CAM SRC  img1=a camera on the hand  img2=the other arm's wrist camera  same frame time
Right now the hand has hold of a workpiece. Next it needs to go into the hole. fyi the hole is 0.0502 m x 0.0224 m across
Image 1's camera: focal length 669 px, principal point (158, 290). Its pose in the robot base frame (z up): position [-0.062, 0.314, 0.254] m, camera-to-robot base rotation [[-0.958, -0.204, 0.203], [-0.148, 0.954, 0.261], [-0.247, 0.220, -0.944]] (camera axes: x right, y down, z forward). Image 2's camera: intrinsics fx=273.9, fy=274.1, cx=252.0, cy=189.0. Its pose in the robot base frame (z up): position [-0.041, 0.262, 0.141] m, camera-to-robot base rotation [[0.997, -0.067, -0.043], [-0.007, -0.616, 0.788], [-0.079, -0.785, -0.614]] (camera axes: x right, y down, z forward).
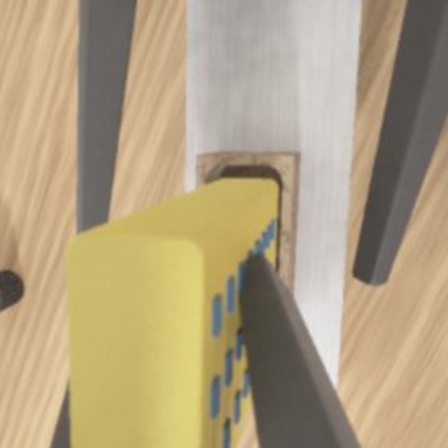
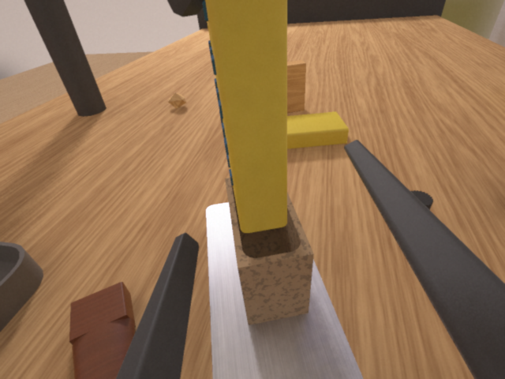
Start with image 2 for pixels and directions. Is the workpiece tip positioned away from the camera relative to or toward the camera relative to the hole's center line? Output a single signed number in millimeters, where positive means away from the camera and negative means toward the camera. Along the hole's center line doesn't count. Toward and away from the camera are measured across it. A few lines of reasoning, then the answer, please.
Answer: Image 2: leading end at (254, 191), hole at (261, 209)
Image 1: leading end at (244, 260), hole at (241, 252)
Let g be the gap along the axis, d the offset away from image 2's camera, and s the offset to the right in image 2
s ≈ -2.3 mm
In image 2 it looks 7.5 mm out along the axis: 0.74 g + 0.67 d + 0.01 s = 7.5
In image 1 it looks 1.2 mm out along the axis: 0.21 g + 0.86 d + 0.47 s = 1.2
Solving: g = 10.0 mm, d = 0.2 mm
Answer: +0.2

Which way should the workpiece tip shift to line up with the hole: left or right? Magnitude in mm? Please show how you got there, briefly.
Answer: Leading end at (254, 191), hole at (261, 209)
Gap along the axis ≈ 10.0 mm
Pushed straight in, it lands at (256, 209)
Its miss has a component of 5.2 px left
Scale that way ≈ 2.29 px/mm
Offset = 5.2 / 2.29 = 2.3 mm
Answer: right, 2.3 mm

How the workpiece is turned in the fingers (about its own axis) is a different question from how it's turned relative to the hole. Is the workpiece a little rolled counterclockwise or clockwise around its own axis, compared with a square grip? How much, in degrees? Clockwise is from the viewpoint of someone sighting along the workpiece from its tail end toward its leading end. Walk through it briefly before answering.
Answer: Across its leading end, its midline runs from (234, 195) to (274, 188)
Square in the fingers, that would run from (238, 201) to (269, 182)
So it's rolled about 31° clockwise
Answer: clockwise, 31 deg

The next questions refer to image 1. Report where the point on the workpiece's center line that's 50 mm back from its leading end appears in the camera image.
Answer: (214, 302)

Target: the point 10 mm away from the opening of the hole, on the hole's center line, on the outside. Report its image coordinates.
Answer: (236, 258)

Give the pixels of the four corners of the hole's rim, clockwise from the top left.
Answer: (205, 164), (283, 165), (276, 337), (202, 332)

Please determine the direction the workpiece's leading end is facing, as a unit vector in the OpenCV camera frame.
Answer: [0.25, -0.22, 0.94]

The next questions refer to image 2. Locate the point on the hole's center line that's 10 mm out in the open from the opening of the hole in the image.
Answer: (260, 191)

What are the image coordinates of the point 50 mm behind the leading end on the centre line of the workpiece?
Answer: (242, 62)

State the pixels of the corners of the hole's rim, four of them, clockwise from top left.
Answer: (230, 180), (274, 173), (304, 249), (244, 260)

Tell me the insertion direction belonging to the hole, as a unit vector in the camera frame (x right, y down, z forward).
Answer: [0.08, 0.79, 0.61]

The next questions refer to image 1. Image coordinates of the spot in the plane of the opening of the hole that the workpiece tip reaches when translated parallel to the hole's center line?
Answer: (248, 254)
